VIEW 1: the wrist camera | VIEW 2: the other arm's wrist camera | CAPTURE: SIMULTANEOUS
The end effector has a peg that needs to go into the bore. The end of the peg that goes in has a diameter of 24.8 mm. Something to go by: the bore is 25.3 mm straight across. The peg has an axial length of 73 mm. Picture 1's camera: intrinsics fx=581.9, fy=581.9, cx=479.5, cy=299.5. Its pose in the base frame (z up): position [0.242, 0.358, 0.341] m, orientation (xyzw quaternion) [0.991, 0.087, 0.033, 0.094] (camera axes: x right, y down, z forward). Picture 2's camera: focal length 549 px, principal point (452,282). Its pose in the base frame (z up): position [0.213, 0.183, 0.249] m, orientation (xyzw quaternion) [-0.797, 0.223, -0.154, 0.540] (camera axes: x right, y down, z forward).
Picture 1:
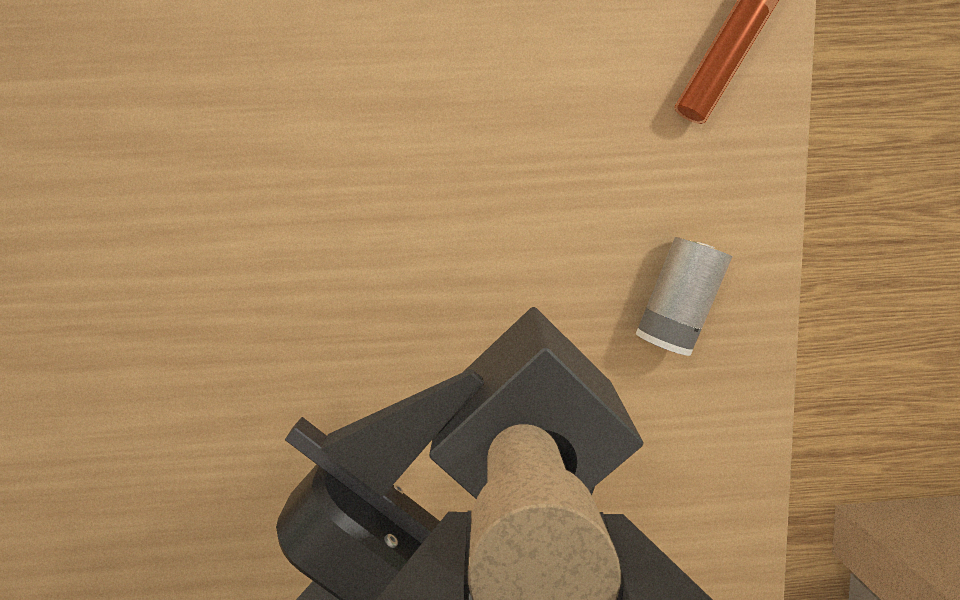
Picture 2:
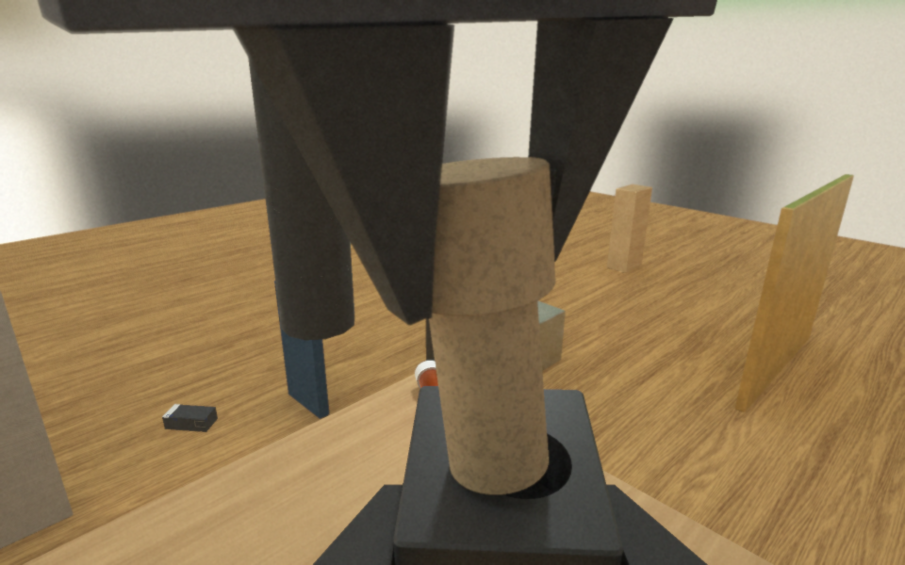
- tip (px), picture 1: (523,459)
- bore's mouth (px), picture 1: (540,463)
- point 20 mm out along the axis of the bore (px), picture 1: (546,496)
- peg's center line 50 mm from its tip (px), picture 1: (535,529)
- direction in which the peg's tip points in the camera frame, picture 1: [0.01, -0.08, 1.00]
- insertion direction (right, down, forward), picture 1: [0.01, -0.24, 0.97]
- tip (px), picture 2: (498,459)
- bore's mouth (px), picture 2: (521,459)
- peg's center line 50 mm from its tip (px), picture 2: (478,272)
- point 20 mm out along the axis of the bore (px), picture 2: (526,397)
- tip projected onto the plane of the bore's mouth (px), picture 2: (498,466)
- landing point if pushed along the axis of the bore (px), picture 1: (523,456)
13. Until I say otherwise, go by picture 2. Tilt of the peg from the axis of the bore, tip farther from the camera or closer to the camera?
closer
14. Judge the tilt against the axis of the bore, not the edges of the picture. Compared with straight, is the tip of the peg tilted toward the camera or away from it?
The tip is tilted 6° toward the camera.
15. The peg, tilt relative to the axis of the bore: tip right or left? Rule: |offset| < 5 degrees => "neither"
right
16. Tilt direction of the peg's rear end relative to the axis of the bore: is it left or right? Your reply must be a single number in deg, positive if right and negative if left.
-7
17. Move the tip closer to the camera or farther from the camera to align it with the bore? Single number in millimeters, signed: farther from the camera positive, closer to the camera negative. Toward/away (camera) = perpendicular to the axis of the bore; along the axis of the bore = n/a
3.0
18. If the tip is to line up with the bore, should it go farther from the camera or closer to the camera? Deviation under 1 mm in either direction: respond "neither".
farther
